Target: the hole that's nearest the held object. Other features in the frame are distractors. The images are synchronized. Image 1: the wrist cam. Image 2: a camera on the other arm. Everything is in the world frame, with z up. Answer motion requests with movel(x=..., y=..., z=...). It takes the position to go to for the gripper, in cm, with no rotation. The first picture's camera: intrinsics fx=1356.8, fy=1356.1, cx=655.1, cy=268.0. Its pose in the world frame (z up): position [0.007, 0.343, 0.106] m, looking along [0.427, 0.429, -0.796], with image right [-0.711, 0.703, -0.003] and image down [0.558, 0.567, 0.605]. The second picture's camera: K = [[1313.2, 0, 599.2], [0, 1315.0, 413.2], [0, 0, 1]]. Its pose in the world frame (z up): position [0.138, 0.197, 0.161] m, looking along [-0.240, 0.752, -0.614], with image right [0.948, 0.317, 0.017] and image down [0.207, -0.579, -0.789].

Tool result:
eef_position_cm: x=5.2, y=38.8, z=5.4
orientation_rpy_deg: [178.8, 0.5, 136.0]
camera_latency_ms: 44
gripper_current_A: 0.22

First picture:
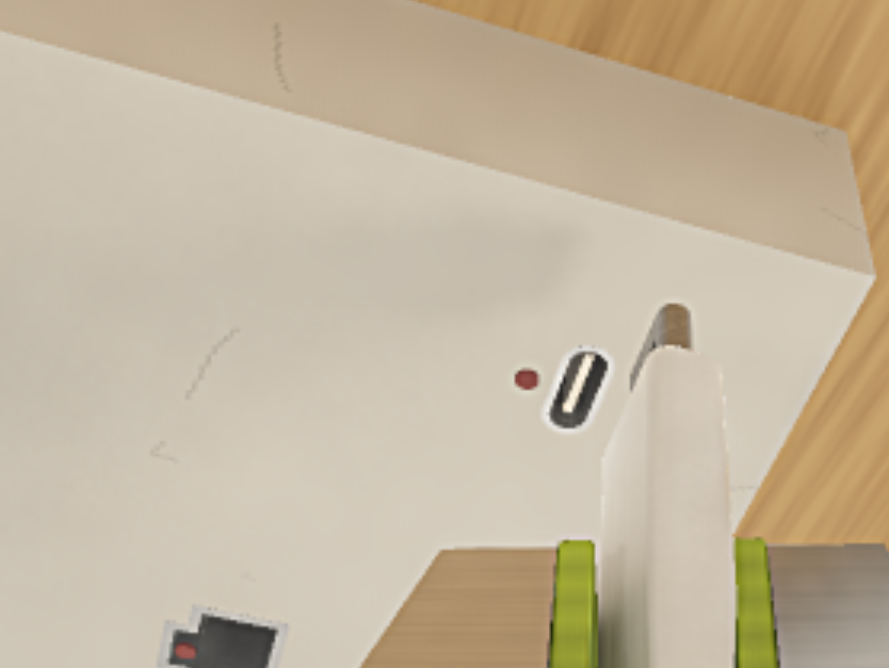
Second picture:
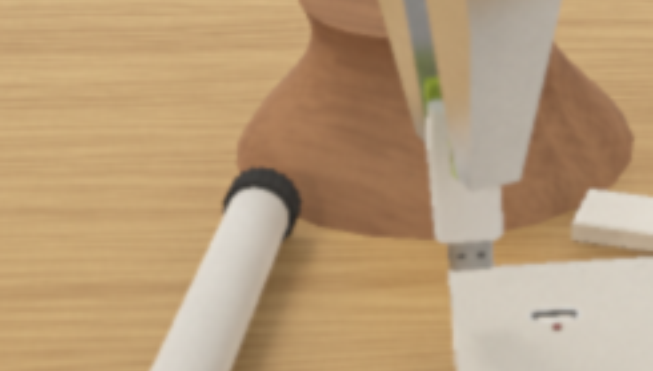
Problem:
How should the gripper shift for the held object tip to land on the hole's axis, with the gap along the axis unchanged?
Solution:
movel(x=6.6, y=39.3, z=5.4)
